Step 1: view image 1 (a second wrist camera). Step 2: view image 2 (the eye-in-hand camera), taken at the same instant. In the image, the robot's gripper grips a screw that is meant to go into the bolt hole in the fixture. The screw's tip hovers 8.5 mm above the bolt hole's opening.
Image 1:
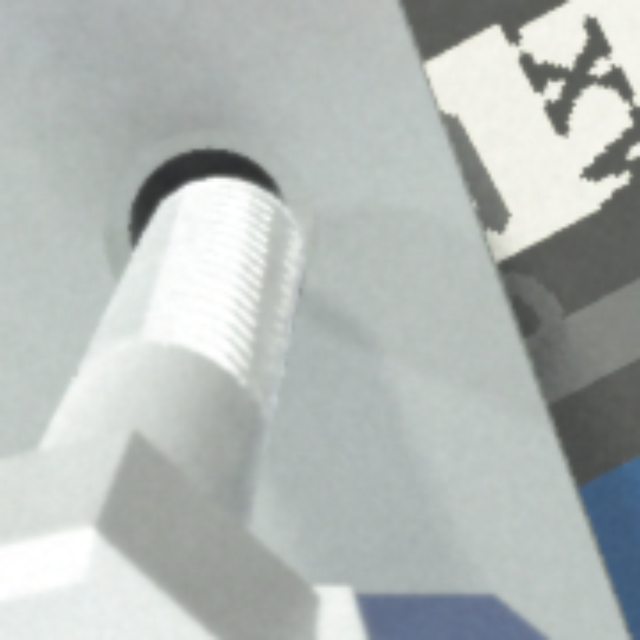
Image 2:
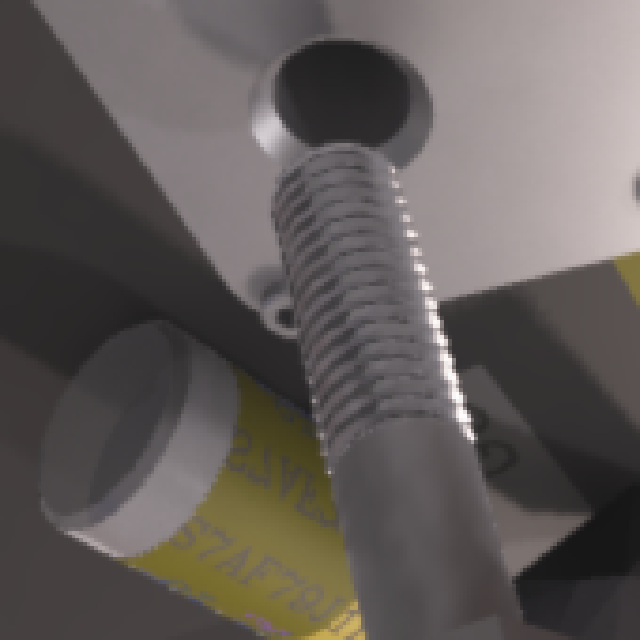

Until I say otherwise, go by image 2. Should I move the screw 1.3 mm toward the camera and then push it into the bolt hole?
No. Tilt the screw's tail end 12° left and 2° away from the camera, pivoting on its leading end. Then make that move, and slide it straight in.
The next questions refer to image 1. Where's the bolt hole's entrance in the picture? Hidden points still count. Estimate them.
(211, 233)
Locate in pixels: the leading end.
(226, 253)
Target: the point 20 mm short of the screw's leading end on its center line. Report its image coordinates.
(187, 362)
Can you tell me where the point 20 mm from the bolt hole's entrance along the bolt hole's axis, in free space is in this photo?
(235, 325)
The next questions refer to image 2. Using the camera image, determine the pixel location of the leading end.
(334, 194)
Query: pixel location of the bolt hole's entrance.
(341, 114)
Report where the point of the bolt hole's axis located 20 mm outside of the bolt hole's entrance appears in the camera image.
(334, 284)
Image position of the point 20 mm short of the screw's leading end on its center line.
(377, 366)
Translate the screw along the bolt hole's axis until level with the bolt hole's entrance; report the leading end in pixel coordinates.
(337, 125)
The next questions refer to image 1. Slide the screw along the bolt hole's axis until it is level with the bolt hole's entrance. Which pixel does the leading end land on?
(216, 218)
